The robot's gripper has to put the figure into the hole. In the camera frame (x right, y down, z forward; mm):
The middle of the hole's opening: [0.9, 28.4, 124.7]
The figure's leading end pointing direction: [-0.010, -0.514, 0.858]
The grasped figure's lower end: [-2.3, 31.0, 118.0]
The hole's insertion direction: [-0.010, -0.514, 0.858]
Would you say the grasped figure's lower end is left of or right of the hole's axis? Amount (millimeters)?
left, 3.2 mm
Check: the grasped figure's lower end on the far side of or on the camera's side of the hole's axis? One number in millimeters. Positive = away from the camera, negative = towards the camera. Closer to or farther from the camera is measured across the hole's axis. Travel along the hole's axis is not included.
-1.2
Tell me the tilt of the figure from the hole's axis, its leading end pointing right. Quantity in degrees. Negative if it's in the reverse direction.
0
